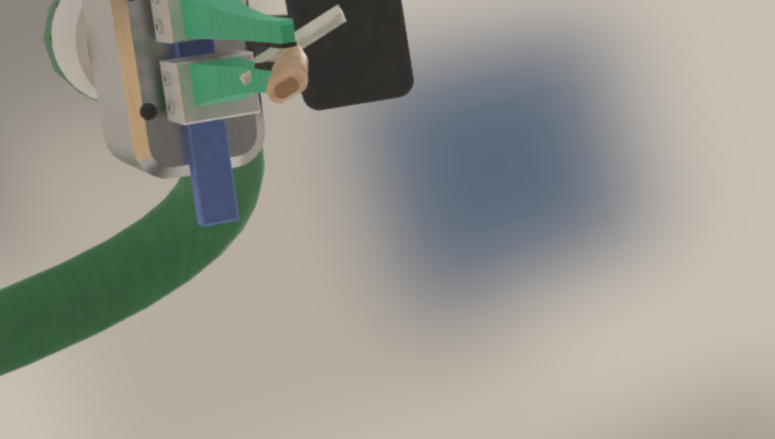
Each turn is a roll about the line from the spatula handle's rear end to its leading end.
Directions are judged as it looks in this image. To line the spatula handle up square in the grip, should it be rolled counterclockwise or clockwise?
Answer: clockwise

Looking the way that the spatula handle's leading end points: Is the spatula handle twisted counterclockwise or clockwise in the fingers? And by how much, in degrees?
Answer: clockwise, 26°
